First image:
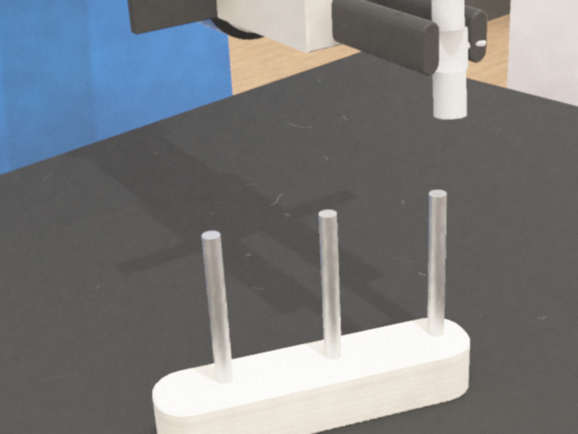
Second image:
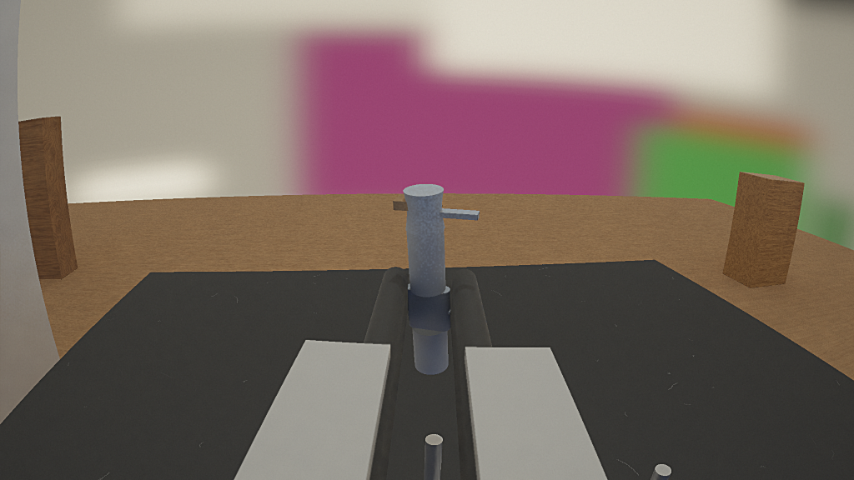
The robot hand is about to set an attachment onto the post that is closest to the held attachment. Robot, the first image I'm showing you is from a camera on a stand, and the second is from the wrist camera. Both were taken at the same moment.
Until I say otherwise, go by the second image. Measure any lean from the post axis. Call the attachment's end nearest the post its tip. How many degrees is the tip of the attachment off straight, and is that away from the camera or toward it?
7.8°, away from the camera

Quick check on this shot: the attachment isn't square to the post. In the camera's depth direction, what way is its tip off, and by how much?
Away from the camera, 7.8°

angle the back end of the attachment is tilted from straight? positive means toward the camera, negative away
+7.8°

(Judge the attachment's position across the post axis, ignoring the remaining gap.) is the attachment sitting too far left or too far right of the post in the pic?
too far left

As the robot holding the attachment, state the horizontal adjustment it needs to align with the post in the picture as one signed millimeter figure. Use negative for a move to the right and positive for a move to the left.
-2.0 mm

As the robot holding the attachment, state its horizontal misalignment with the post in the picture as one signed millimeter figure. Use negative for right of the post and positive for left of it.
+2.0 mm

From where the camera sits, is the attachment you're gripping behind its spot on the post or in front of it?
Behind

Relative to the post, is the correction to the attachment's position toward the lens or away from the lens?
Toward the lens

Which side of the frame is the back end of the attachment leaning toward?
Left

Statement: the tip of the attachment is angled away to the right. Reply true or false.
true
